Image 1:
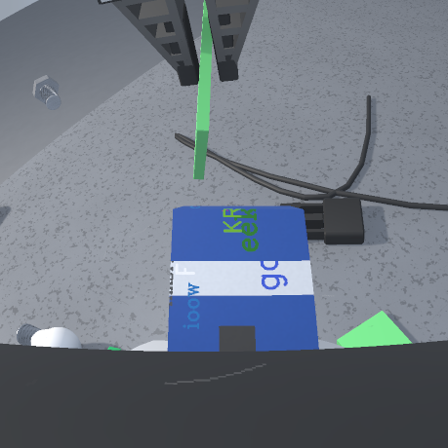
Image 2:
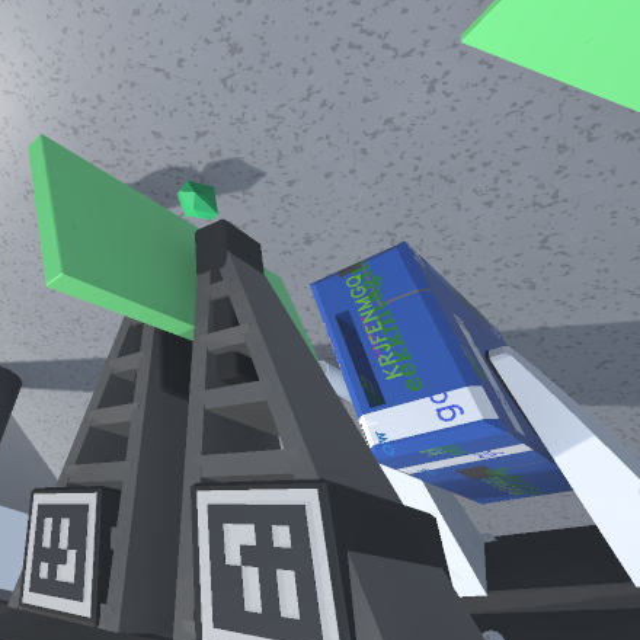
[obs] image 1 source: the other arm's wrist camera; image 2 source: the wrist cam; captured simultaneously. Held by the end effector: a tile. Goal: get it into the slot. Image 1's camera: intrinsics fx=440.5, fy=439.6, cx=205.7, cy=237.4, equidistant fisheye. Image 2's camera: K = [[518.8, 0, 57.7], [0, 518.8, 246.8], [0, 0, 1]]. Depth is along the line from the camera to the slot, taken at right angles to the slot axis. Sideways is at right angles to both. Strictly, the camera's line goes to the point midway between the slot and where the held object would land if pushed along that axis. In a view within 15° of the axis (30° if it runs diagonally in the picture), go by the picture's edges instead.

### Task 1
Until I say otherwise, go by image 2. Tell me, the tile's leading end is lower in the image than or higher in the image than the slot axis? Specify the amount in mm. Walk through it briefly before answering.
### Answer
Leading end at (296, 328), slot at (358, 356)
Gap along the axis ≈ 31.0 mm
Pushed straight in, it lands at (357, 364)
Its miss has a component of 7.9 px down in the image
Scale that way ≈ 3.77 px/mm
Offset = 7.9 / 3.77 = 2.1 mm
Answer: 2.1 mm lower
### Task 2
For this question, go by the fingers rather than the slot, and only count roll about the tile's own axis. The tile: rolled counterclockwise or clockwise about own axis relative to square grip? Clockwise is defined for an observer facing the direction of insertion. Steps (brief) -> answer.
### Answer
Across its leading end, its midline runs from (289, 331) to (303, 325)
Square in the fingers, that would run from (289, 330) to (303, 327)
So it's rolled about 12° counterclockwise
Answer: counterclockwise
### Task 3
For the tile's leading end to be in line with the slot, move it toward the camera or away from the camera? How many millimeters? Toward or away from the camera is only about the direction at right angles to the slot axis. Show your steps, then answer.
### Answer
Image 2: leading end at (296, 328), slot at (358, 356)
Image 1: leading end at (200, 157), slot at (203, 252)
Let g be the gap along the axis, d the offset away from image 2's camera, and s the offset downward in image 2
s ≈ 2.1 mm
In image 2 it looks 13.5 mm out along the axis: 0.46 g + 0.89 d - 0.01 s = 13.5
In image 1 it looks 28.5 mm out along the axis: 0.89 g - 0.36 d + 0.27 s = 28.5
Solving: g = 31.0 mm, d = -0.9 mm
Answer: 0.9 mm away
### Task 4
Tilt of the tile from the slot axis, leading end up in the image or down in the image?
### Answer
up
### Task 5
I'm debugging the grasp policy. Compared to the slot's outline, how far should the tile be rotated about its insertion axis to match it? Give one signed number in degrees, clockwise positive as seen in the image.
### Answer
3°
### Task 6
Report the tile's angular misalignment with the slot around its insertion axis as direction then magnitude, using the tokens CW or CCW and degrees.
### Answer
CCW 3
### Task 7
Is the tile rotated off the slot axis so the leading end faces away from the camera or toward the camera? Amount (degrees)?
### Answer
6° away
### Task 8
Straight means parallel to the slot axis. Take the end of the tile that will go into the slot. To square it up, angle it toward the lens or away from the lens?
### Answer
Toward the lens
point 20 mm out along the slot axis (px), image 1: (203, 191)
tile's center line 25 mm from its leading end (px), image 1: (203, 95)
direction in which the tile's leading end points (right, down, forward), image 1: [-0.03, 0.92, -0.39]
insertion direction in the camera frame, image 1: [0.00, 0.88, -0.48]
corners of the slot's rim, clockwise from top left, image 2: (334, 315), (348, 309), (386, 403), (370, 408)
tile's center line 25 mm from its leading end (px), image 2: (240, 301)
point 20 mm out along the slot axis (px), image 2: (321, 333)
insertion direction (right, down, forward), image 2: [0.76, 0.39, 0.52]
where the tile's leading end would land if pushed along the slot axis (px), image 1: (199, 249)
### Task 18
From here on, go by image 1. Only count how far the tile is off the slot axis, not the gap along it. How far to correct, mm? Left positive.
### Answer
-1.1 mm
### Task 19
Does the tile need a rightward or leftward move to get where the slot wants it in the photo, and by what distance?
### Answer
Rightward, 1.1 mm
